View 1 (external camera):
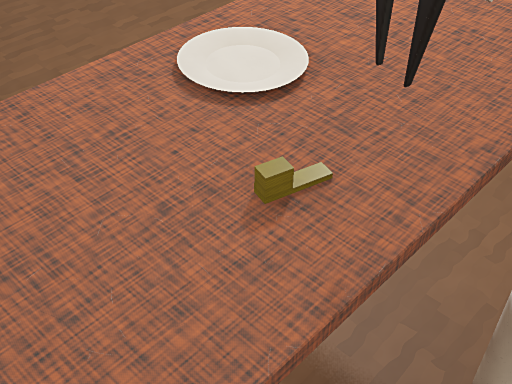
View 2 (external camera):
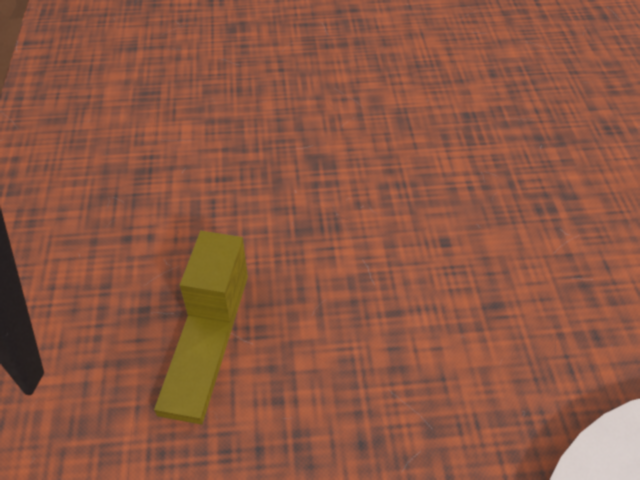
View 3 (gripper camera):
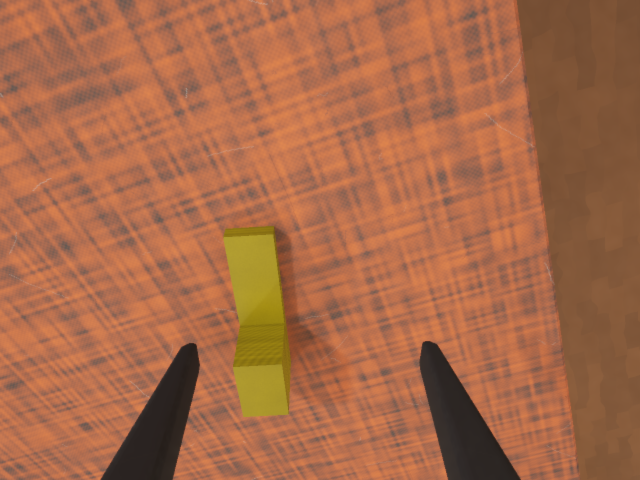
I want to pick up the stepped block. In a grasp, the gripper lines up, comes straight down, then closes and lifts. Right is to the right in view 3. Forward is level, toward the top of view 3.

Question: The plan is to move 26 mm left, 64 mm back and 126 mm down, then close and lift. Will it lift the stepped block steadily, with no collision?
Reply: No.

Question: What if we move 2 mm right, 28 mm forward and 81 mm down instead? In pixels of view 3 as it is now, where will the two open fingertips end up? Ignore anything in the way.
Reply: (236, 122) and (388, 123)

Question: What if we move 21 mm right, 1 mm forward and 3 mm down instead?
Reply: (289, 342) and (505, 340)
